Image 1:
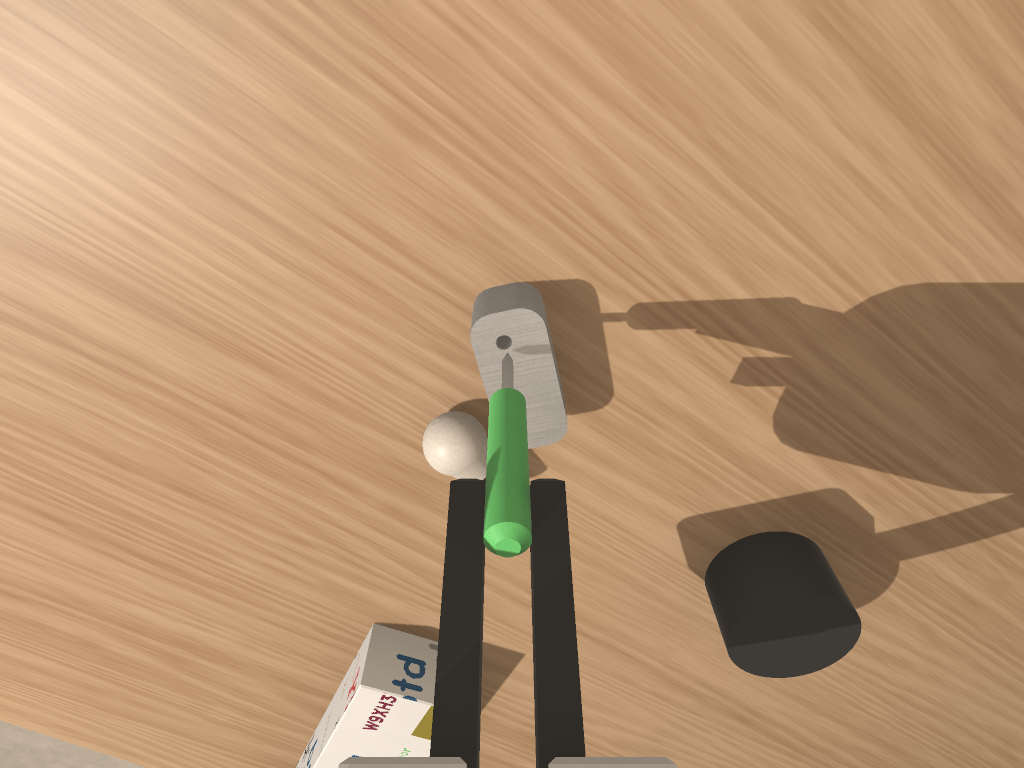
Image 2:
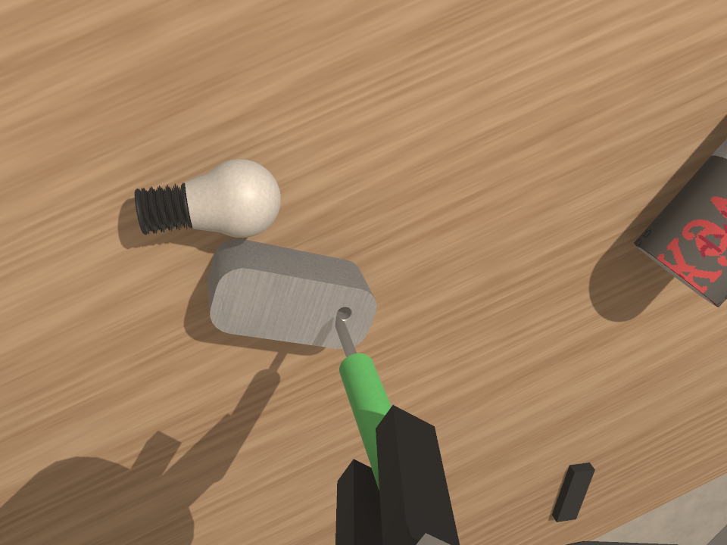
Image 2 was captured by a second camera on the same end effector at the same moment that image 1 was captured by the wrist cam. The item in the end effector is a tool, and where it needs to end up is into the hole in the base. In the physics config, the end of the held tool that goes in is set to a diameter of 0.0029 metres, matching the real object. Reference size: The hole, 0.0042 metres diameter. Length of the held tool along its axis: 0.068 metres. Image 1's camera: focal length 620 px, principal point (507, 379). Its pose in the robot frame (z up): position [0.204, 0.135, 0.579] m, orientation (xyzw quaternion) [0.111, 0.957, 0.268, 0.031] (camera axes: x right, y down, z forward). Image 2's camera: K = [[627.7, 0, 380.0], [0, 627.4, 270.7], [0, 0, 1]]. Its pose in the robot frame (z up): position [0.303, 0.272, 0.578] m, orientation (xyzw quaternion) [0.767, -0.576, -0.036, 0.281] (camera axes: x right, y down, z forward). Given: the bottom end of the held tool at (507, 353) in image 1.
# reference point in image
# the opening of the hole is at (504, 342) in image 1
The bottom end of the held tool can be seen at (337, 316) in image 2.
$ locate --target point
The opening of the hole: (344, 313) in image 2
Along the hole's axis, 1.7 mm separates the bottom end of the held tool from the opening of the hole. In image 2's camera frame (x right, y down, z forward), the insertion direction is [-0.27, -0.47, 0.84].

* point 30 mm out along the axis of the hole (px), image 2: (371, 379)
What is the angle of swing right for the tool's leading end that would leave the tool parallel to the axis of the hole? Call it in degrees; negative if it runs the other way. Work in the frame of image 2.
0
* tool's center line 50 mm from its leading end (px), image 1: (507, 477)
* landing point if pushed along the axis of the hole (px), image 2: (335, 313)
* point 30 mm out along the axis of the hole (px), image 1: (503, 405)
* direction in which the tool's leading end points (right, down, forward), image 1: [0.00, -0.53, 0.85]
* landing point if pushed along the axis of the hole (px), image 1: (507, 350)
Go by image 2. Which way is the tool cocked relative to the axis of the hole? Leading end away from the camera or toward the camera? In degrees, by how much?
away, 1°
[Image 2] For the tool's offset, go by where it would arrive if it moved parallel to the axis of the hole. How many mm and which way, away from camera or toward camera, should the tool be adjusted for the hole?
1.2 mm away from the camera.
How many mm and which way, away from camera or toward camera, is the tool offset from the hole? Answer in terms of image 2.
1.2 mm toward the camera.
